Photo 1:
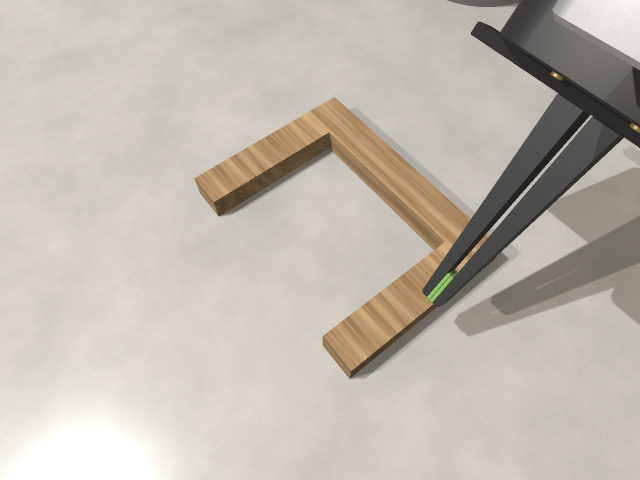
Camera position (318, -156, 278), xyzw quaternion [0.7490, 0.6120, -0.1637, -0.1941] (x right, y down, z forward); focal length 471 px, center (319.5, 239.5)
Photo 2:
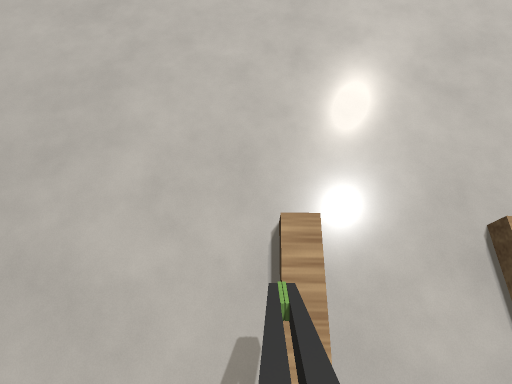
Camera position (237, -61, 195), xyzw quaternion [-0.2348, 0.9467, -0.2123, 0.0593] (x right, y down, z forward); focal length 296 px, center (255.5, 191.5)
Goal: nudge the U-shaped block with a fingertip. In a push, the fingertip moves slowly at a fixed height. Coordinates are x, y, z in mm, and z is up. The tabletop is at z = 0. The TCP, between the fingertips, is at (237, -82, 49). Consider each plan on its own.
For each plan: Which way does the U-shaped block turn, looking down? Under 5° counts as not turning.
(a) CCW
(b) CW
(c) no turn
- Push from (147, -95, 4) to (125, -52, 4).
c
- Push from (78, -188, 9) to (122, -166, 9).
a
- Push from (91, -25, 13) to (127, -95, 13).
a
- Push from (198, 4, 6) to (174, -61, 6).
b
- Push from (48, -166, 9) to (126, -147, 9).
a
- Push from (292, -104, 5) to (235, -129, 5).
b
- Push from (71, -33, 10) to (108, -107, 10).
a
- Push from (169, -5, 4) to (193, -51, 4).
b
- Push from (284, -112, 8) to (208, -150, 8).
b
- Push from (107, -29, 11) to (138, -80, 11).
c
